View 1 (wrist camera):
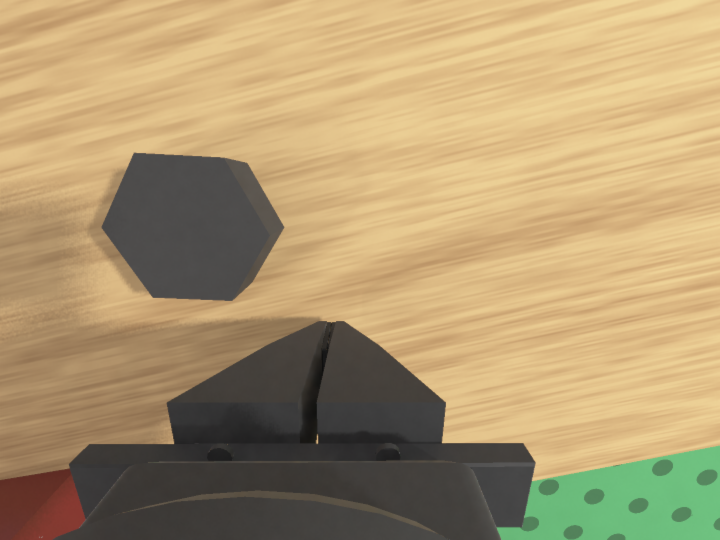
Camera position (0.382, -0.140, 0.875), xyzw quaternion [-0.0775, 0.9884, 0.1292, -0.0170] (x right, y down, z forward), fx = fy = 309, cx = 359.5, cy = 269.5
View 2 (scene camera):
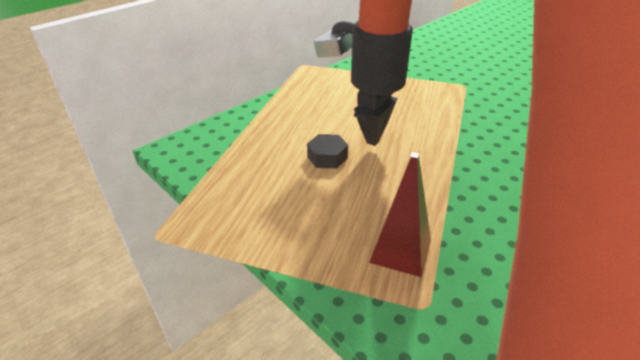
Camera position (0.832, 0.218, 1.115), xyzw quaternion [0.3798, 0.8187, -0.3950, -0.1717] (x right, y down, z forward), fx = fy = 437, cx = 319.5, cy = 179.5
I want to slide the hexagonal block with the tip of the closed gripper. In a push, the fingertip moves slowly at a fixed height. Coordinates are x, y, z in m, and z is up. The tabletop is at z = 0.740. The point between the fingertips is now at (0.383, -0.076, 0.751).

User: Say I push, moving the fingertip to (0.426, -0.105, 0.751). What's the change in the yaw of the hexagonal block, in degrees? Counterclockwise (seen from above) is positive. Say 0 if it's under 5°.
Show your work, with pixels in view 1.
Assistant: The push goes from (331, 334) to (235, 255).
In view 1, it goes mostly left.
The center of mass is at (202, 227).
The push's line passes through the center of mass.
Pushing left, through the center of mass, slides it with almost no turn.
Answer: 0

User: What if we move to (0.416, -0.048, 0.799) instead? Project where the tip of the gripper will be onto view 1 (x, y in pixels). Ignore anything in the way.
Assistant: (201, 473)

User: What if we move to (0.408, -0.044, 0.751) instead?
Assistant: (268, 390)
